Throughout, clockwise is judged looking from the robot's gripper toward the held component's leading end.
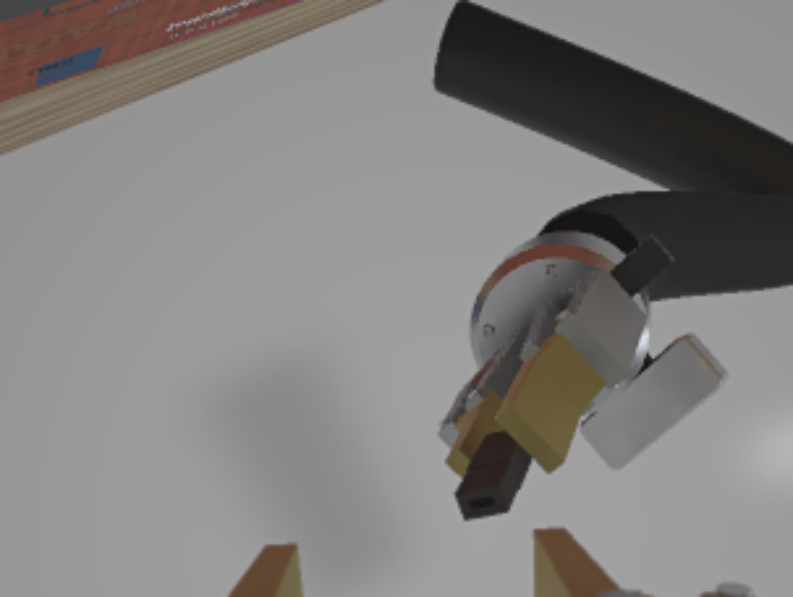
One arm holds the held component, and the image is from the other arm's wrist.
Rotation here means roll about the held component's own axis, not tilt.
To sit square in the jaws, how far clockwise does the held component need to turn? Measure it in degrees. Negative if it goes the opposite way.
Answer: 25.5

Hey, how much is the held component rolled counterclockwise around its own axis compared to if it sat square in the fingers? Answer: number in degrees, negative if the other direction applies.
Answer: 25.5

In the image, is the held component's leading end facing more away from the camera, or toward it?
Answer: Toward
